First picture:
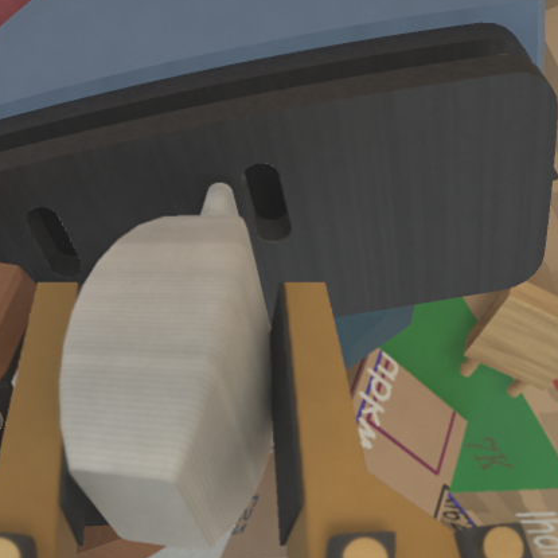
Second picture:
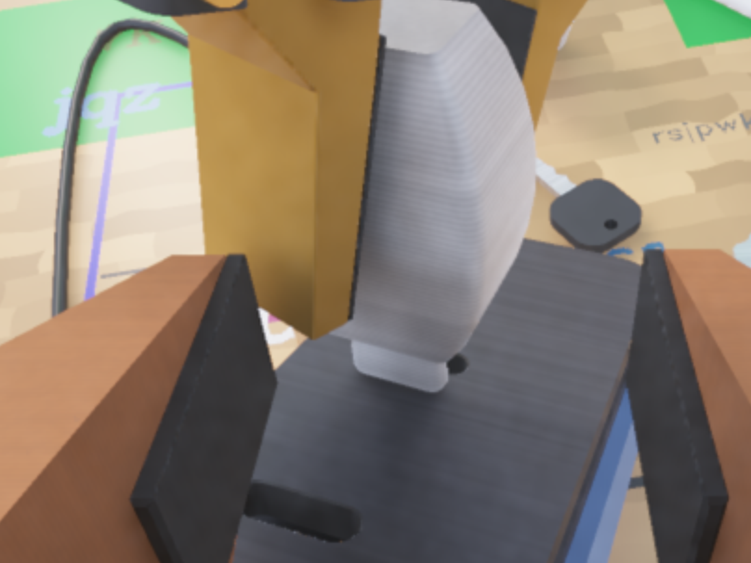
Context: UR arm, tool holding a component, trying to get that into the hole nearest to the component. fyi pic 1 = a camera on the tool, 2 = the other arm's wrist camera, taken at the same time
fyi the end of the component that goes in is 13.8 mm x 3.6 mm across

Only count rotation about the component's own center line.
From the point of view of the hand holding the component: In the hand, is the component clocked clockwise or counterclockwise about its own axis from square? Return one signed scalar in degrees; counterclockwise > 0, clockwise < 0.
14

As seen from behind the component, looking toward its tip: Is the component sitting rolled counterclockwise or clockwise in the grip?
counterclockwise

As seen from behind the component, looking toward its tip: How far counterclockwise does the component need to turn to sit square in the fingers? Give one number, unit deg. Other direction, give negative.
-14

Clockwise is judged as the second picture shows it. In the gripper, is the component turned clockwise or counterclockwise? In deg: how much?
counterclockwise, 14°
